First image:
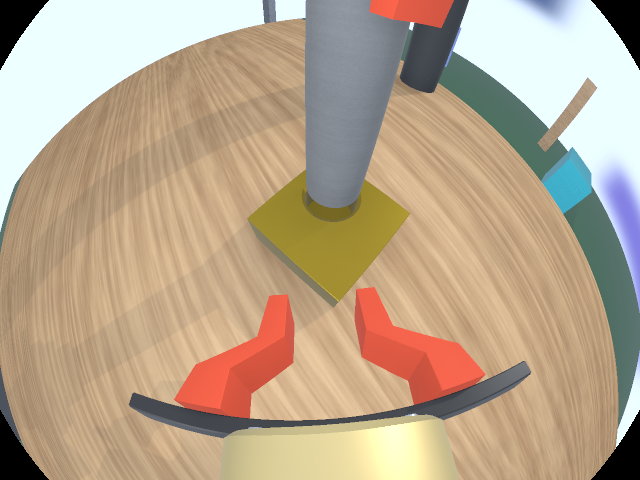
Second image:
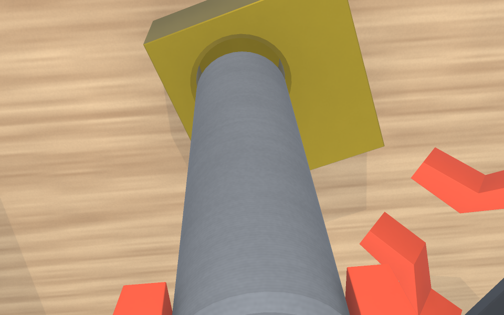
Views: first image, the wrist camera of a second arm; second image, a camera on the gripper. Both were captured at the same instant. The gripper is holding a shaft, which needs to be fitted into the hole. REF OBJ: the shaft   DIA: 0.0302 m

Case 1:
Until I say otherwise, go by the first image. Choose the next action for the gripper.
It's lined up and straight, so slide it straight in.
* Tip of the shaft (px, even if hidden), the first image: (333, 187)
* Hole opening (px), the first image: (331, 195)
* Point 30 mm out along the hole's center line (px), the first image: (337, 160)
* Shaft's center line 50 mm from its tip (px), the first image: (344, 112)
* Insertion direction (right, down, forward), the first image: [-0.04, 0.40, 0.92]
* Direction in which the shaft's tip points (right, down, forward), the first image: [-0.04, 0.39, 0.92]
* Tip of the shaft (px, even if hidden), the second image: (241, 92)
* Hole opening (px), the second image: (241, 83)
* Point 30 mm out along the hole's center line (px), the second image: (244, 123)
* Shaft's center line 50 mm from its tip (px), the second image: (248, 175)
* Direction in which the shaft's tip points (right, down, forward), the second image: [-0.05, -0.52, 0.85]
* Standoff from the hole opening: 8 mm
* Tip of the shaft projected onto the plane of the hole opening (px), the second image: (240, 83)
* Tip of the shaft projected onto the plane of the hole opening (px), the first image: (332, 195)
